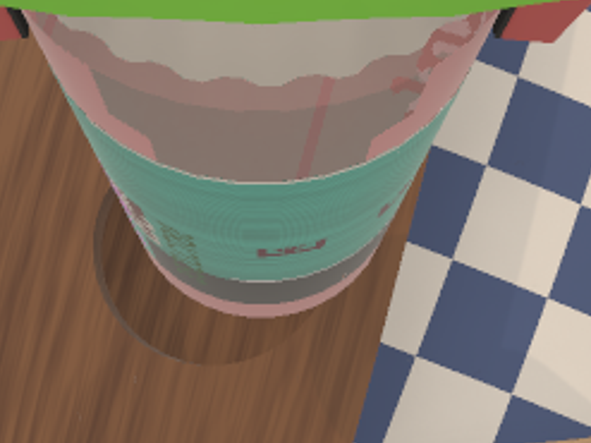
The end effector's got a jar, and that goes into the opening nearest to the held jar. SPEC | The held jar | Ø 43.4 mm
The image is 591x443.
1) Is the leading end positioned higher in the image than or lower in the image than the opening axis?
higher
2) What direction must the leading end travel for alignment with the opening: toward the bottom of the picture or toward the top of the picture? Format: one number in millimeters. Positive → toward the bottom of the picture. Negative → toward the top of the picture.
4.1
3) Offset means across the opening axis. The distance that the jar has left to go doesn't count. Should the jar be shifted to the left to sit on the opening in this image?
Yes
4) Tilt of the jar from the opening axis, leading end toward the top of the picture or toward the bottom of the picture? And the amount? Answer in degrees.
down, 7 deg
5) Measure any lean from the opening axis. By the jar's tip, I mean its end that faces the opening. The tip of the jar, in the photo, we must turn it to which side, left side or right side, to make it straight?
right
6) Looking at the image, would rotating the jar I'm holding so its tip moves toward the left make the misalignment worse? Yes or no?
Yes
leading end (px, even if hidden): (261, 195)
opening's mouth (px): (211, 243)
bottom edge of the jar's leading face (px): (261, 307)
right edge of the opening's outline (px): (334, 242)
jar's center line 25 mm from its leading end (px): (261, 144)
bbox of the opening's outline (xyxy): [93, 125, 333, 364]
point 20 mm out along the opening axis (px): (194, 228)
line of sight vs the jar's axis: 17 deg
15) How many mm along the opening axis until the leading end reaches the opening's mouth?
Unclear from nearly end-on: probably 15 to 35 mm. A look from the side would settle it.
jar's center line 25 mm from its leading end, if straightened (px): (244, 163)
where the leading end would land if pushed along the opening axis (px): (274, 222)
